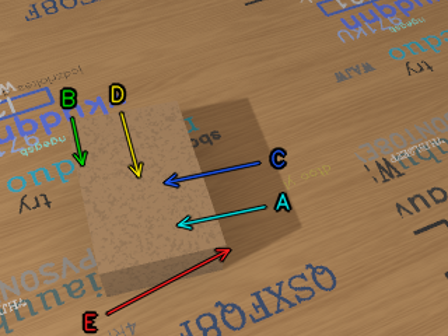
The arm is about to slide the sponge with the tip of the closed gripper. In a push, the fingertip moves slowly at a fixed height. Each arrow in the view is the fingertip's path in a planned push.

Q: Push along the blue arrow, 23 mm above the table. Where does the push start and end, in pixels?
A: From (259, 162) to (165, 182)

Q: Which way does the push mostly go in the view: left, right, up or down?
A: left

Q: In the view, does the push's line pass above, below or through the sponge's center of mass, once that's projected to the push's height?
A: Through it

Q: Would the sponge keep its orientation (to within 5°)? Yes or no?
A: Yes
